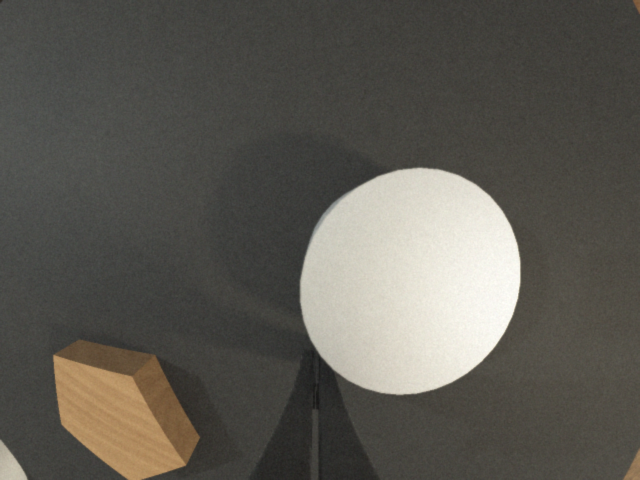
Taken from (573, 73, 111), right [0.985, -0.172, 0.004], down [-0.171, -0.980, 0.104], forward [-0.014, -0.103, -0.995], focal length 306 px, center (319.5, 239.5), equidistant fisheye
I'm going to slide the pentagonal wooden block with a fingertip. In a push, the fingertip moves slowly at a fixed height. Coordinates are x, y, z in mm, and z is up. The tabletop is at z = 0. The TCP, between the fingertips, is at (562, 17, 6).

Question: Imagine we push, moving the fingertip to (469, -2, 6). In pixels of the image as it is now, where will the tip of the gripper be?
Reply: (133, 406)

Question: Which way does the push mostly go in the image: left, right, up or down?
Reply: left

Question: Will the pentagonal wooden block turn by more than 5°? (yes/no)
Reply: no
